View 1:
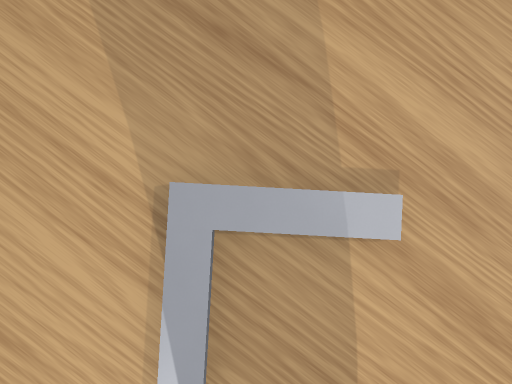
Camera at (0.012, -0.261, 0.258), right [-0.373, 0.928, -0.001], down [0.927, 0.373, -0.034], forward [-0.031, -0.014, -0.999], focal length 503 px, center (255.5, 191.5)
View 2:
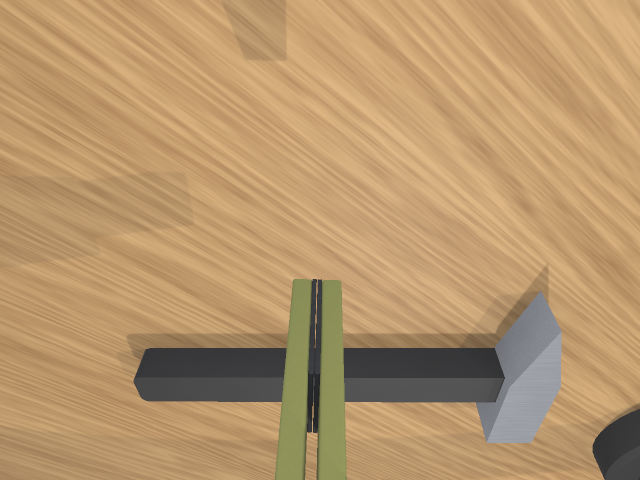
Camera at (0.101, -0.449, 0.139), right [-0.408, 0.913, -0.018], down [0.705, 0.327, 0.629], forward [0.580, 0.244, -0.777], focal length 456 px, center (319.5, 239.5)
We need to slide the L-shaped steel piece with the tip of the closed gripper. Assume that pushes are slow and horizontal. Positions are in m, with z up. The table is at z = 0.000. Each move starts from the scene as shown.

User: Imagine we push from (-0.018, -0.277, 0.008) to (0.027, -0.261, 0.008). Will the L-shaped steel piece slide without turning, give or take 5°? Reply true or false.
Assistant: true

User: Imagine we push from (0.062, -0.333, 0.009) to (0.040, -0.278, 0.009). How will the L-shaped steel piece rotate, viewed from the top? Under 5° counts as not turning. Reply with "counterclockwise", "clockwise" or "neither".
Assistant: neither

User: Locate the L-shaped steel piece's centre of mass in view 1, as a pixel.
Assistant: (244, 251)

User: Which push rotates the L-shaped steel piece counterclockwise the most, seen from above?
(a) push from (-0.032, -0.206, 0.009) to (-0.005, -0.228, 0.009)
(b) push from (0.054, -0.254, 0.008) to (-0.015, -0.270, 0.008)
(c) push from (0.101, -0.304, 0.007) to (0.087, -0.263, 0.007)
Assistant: (c)

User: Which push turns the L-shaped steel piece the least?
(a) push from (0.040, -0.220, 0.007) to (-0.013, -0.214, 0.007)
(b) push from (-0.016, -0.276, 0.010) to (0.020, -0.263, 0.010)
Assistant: (b)
